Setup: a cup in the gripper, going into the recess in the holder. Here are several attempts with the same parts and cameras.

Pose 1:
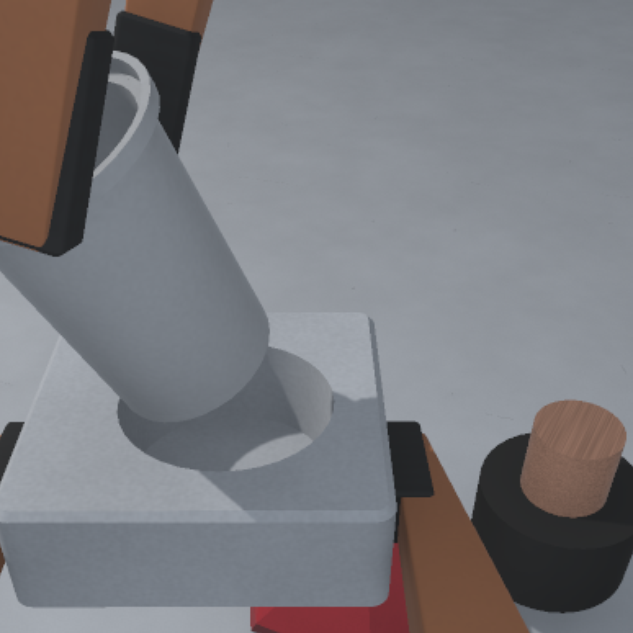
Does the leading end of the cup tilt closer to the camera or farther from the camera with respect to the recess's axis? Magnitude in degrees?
14° farther
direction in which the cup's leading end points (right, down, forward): [0.35, 0.52, 0.78]

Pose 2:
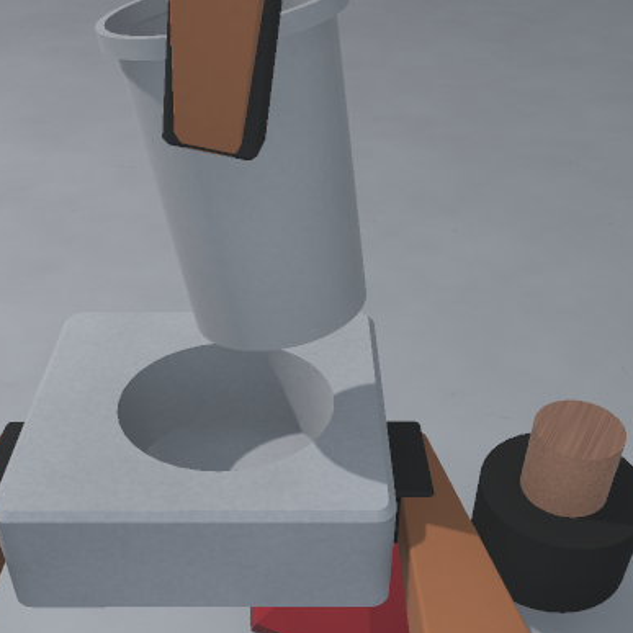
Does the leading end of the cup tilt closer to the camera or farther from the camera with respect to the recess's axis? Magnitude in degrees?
2° closer
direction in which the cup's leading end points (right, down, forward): [0.16, 0.77, 0.61]

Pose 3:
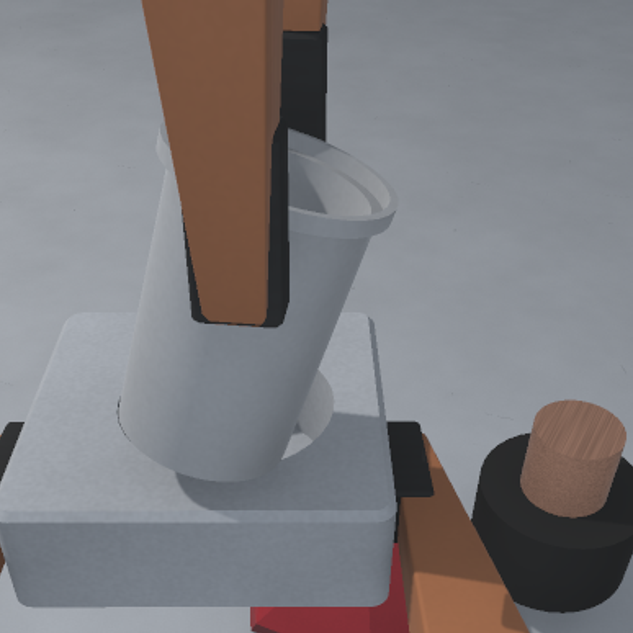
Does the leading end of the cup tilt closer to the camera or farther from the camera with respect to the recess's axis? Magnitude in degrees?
1° closer
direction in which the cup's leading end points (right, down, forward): [-0.30, 0.77, 0.56]

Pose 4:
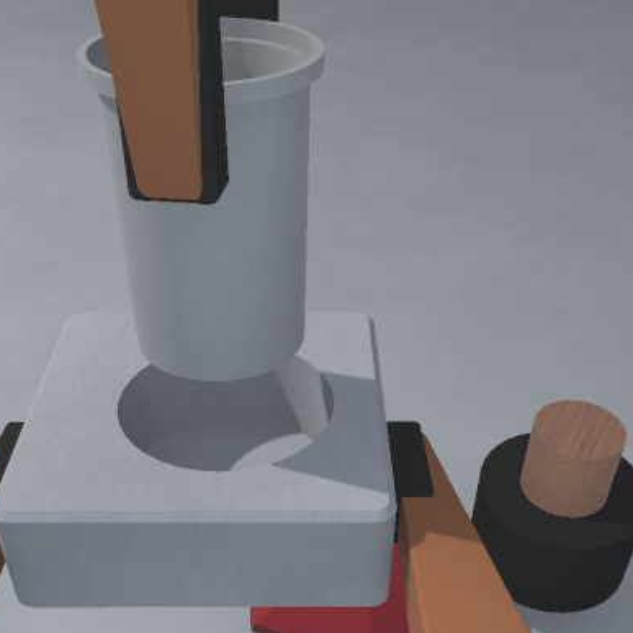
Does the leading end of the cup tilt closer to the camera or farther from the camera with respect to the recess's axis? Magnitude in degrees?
0°
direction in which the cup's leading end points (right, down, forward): [0.00, 0.77, 0.64]

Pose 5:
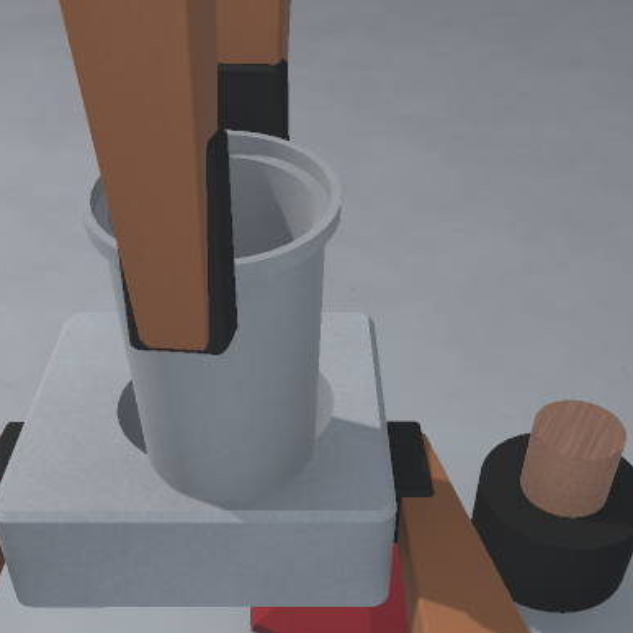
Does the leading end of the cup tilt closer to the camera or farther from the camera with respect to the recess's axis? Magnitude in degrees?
7° farther
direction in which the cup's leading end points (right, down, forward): [0.00, 0.69, 0.73]

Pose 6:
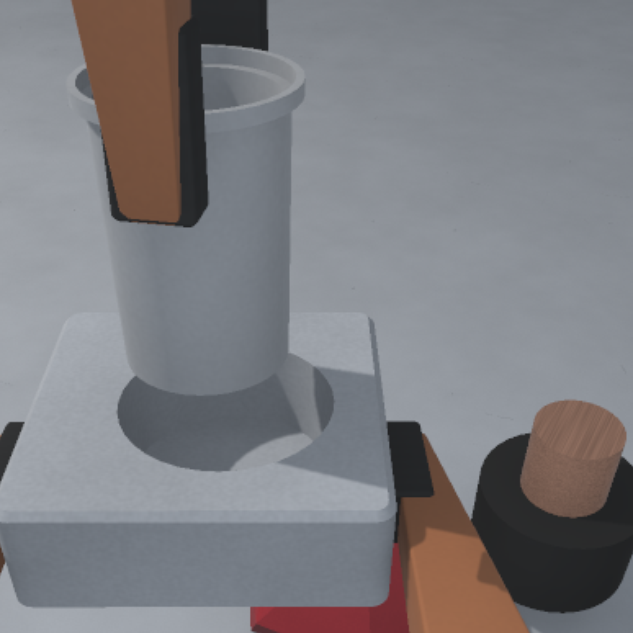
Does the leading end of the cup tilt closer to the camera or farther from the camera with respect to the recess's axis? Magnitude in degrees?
0°
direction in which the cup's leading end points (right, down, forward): [0.00, 0.78, 0.63]
